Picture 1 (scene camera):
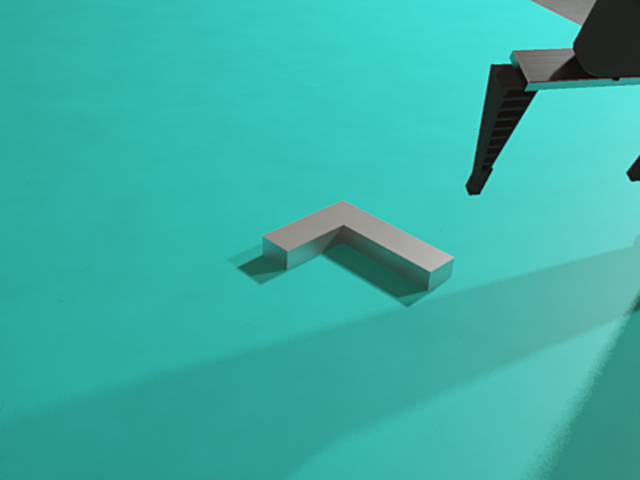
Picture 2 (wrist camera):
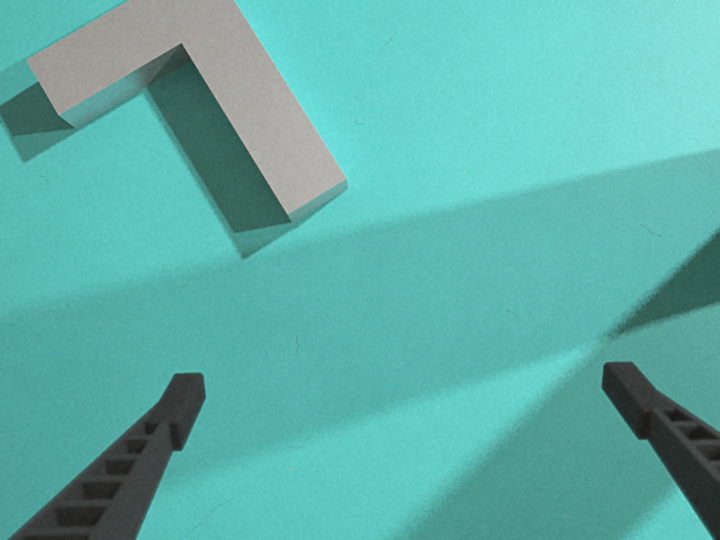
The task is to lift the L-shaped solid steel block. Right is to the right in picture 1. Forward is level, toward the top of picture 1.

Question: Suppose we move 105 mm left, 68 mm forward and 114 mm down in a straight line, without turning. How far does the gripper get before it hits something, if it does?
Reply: About 151 mm
